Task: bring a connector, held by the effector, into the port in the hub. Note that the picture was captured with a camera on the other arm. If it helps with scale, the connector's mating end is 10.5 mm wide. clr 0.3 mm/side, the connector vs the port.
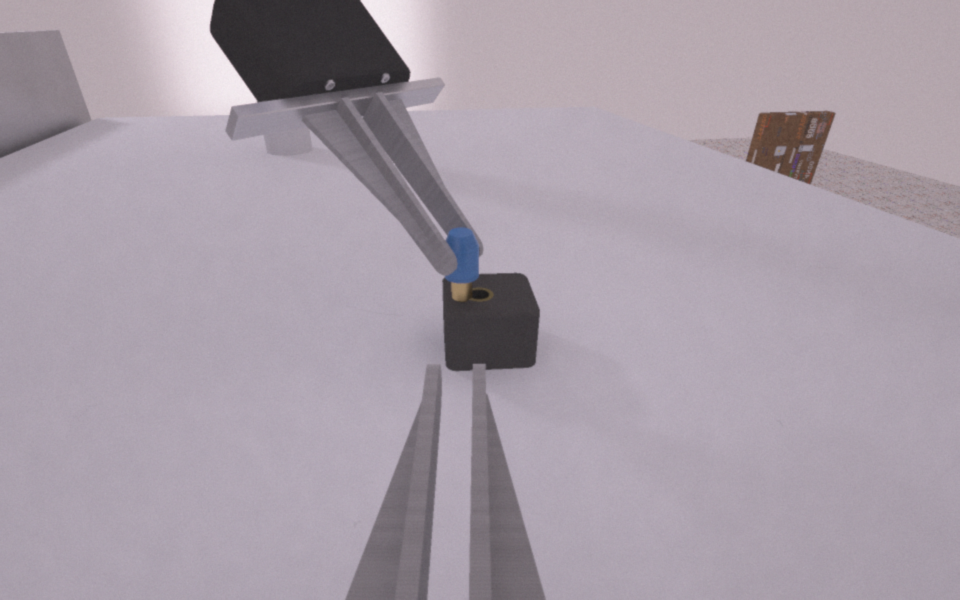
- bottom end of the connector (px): (462,298)
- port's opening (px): (479,294)
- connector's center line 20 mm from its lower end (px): (461,264)
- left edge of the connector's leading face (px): (455,298)
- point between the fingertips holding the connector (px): (465,264)
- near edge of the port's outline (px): (479,299)
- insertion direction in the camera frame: [-0.01, 0.87, 0.50]
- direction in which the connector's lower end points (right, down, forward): [0.00, 0.84, 0.54]
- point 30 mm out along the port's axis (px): (480,242)
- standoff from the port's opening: 2.1 mm
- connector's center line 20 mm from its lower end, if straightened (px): (462,263)
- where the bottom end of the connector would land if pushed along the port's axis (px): (462,301)
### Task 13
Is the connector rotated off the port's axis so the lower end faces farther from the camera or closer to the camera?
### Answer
farther
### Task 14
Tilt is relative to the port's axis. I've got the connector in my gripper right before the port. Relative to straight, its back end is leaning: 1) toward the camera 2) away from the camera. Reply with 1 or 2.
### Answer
1
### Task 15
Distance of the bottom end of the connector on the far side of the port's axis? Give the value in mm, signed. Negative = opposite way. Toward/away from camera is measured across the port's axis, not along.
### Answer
-8.2
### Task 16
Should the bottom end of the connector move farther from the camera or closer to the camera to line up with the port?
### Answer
farther
